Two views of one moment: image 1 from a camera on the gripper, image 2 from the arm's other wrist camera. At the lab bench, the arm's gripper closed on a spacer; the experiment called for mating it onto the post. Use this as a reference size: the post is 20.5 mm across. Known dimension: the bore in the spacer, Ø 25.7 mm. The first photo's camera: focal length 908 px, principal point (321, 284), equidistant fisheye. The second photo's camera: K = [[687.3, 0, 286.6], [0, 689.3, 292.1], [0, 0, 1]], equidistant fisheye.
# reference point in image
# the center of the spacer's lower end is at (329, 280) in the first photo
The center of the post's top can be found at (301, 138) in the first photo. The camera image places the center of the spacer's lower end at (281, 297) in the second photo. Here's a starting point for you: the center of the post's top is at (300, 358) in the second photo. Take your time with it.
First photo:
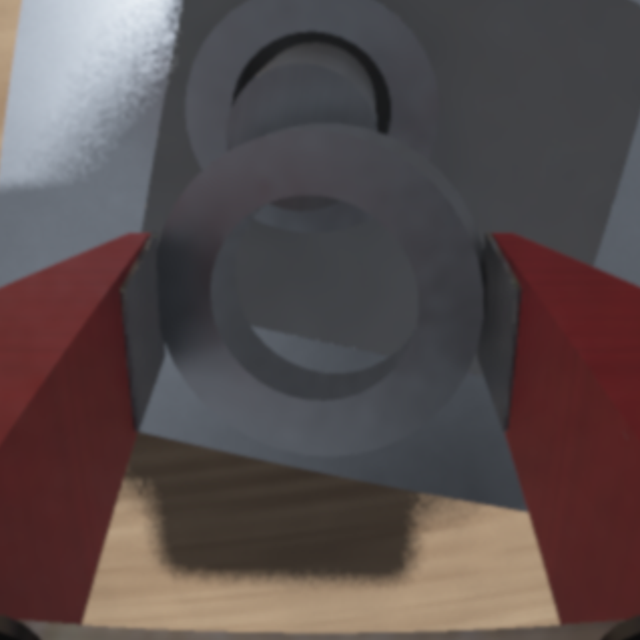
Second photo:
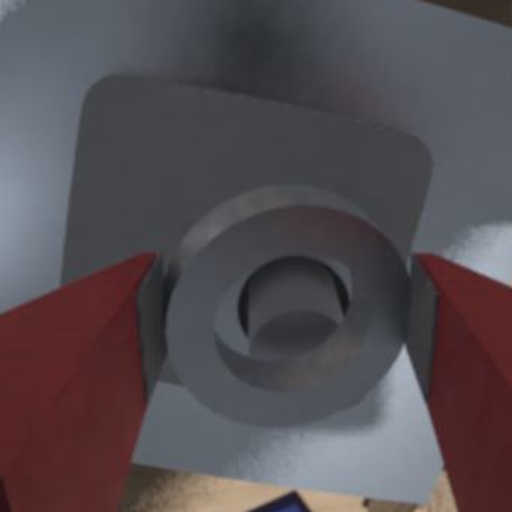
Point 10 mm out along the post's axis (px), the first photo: (295, 153)
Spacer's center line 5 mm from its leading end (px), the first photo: (320, 290)
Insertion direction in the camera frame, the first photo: [0.05, -0.34, 0.94]
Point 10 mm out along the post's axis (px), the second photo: (304, 384)
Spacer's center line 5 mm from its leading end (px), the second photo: (287, 311)
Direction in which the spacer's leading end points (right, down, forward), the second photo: [-0.22, -0.45, 0.87]
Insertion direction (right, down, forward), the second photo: [-0.05, -0.39, 0.92]
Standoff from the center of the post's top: 0.0093 m
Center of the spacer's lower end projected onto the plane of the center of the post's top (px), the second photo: (279, 277)
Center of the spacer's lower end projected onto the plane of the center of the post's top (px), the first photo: (331, 258)
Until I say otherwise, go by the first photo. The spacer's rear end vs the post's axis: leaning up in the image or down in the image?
Up
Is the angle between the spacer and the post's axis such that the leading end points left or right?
Right
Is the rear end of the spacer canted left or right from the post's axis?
Left
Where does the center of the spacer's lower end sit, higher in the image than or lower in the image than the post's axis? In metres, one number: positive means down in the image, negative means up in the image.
0.0170
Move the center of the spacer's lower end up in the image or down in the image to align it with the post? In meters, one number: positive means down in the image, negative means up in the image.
-0.0170
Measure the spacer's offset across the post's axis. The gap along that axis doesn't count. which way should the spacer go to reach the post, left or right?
left
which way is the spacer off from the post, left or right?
right
